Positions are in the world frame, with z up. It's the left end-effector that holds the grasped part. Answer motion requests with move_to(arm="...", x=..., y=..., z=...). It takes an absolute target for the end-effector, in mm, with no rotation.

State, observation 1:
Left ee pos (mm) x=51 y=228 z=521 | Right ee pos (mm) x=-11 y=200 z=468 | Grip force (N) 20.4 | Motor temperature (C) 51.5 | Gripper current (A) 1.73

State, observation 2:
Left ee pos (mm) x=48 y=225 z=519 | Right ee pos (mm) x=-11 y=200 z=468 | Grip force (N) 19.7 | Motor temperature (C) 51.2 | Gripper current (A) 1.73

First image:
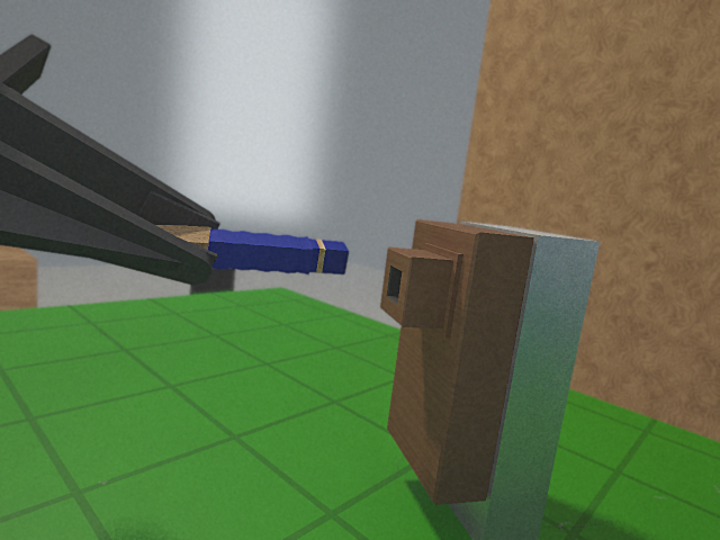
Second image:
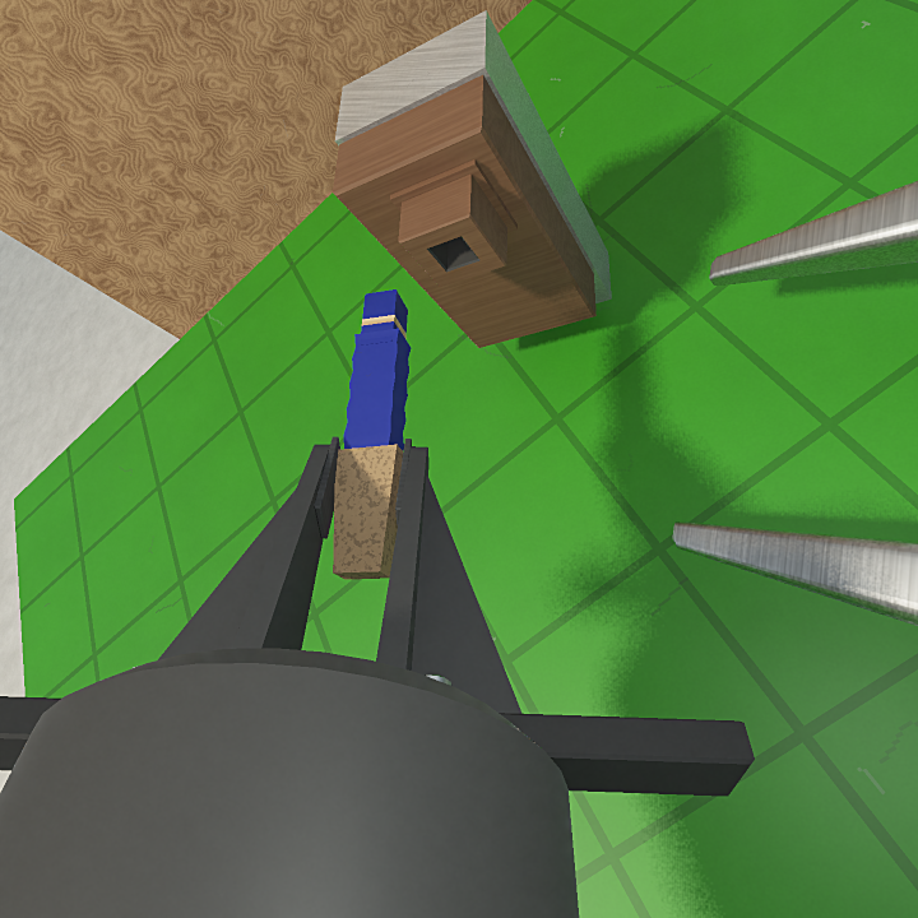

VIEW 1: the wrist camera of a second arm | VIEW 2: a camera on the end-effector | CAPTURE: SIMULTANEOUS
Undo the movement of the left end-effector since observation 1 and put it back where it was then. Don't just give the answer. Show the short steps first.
Now at x=48 y=225 z=519
Move by x=3 y=3 z=2
x: 48 + 3 = 51
y: 225 + 3 = 228
z: 519 + 2 = 521
So: move_to(arm="left", x=51, y=228, z=521)
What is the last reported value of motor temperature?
51.2 C
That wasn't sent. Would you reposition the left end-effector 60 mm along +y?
move_to(arm="left", x=48, y=285, z=519)
